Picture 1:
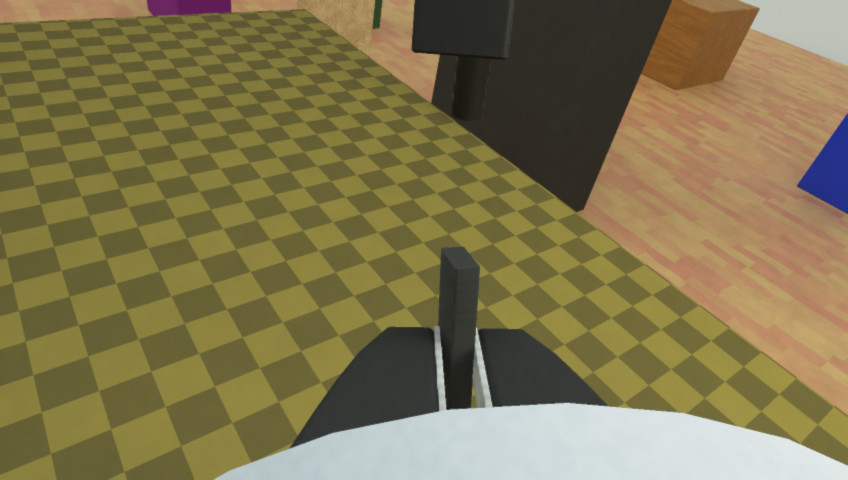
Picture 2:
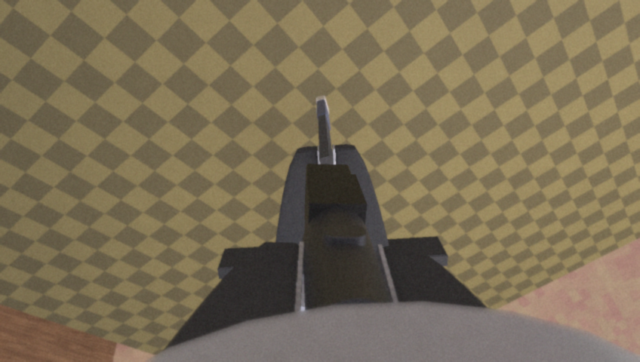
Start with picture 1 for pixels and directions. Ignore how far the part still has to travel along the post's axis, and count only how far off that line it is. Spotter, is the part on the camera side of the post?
No

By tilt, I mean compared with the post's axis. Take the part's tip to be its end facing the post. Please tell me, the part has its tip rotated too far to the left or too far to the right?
Too far to the left.

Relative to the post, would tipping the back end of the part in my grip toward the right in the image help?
No

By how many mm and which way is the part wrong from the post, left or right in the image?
1.3 mm left

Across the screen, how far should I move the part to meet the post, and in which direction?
1.3 mm to the right

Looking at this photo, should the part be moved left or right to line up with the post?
It should be moved right.
